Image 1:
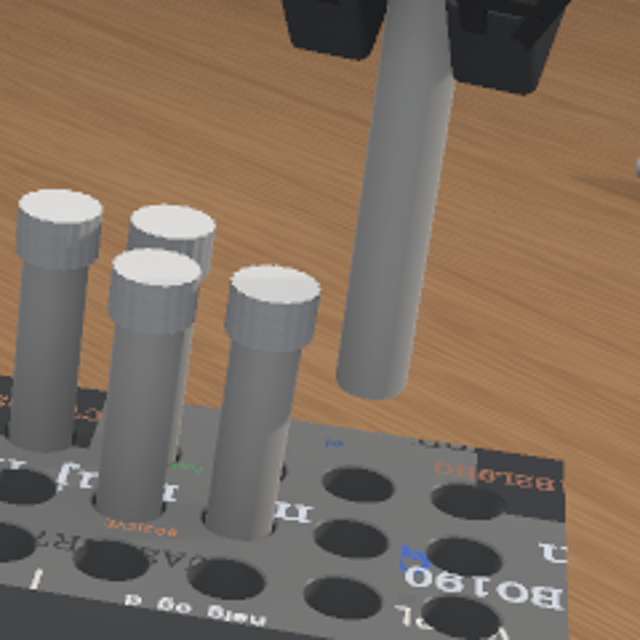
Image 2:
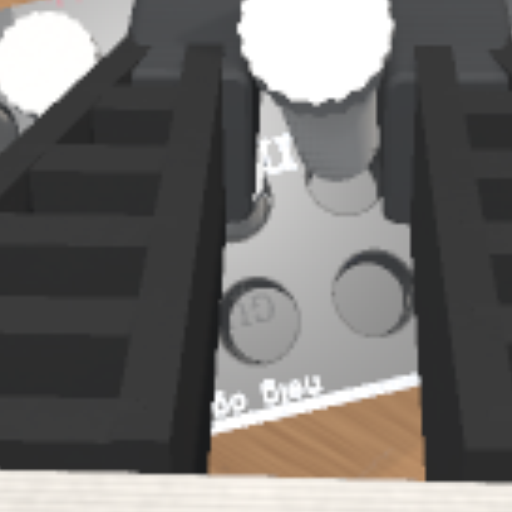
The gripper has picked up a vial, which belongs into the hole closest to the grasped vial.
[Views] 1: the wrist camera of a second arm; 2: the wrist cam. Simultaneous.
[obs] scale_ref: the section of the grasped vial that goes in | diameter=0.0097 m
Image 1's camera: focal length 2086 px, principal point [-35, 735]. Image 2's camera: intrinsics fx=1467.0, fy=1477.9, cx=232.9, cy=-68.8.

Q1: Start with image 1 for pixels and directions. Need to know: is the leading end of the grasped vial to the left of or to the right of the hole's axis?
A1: Left
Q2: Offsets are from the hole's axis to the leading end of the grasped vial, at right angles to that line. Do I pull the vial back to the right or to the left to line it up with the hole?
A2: right
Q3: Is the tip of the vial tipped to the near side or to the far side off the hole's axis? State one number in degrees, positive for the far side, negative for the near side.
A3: -0.6
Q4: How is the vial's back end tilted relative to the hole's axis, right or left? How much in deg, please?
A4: 2.0° left
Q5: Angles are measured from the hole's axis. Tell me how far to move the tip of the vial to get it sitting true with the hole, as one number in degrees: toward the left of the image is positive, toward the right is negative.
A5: 2.0°
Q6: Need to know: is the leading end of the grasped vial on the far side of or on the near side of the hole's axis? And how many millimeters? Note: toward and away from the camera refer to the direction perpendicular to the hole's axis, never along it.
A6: 1 mm to the far side
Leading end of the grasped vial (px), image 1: [370, 385]
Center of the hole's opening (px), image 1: [350, 537]
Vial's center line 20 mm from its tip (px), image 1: [390, 248]
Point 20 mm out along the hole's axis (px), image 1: [374, 414]
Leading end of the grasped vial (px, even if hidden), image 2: [336, 142]
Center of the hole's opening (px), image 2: [346, 173]
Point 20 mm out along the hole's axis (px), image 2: [349, 154]
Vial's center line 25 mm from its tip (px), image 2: [330, 109]
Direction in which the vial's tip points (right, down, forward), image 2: [0.09, 0.27, 0.96]
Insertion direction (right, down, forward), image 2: [0.05, 0.27, 0.96]
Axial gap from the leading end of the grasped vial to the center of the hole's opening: 24 mm
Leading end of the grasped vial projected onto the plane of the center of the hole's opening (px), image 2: [333, 165]
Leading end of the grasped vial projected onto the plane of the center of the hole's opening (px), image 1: [342, 531]
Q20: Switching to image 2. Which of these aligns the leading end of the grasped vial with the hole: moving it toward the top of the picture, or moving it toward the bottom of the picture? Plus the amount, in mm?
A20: 1 mm down
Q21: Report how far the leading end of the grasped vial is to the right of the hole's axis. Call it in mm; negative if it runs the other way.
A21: -2
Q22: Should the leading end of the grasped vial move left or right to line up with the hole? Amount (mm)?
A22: 2 mm right
